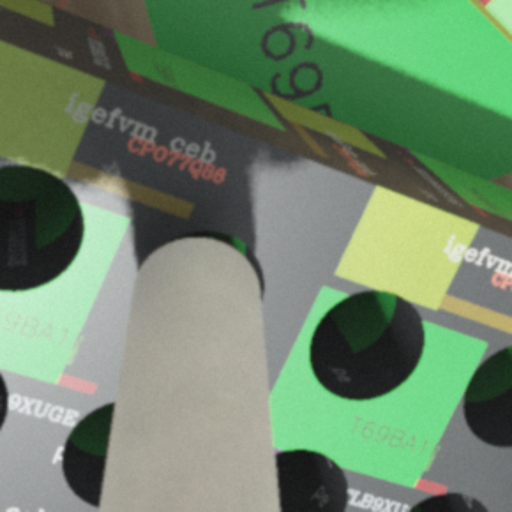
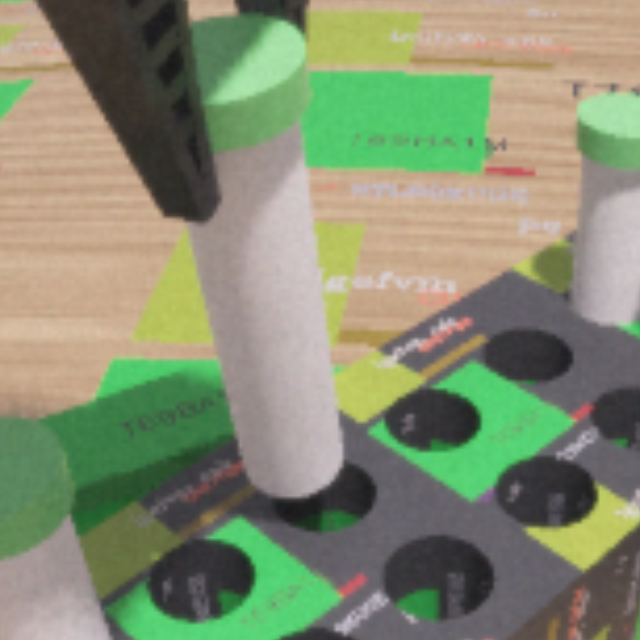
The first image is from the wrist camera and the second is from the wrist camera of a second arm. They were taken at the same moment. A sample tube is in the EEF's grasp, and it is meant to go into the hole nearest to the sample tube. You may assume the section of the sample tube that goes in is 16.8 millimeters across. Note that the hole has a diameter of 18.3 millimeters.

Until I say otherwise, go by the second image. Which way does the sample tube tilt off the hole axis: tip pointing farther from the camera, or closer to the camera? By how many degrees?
farther, 10 degrees
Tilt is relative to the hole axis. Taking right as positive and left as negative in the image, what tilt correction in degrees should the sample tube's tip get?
-2°
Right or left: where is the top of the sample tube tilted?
left
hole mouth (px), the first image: [201, 291]
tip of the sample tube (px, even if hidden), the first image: [196, 292]
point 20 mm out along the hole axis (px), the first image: [227, 361]
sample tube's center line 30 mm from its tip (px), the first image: [192, 429]
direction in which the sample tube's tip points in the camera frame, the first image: [-0.05, -0.30, 0.95]
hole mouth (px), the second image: [324, 494]
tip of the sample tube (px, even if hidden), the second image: [294, 460]
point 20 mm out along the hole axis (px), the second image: [315, 406]
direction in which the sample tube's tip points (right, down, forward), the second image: [0.04, 0.55, 0.83]
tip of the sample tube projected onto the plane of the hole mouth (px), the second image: [298, 496]
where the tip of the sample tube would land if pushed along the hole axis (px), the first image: [187, 265]
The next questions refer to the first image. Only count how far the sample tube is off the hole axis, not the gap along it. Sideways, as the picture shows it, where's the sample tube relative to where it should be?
Too far left
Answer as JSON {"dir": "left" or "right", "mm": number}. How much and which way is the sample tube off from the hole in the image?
{"dir": "left", "mm": 0.7}
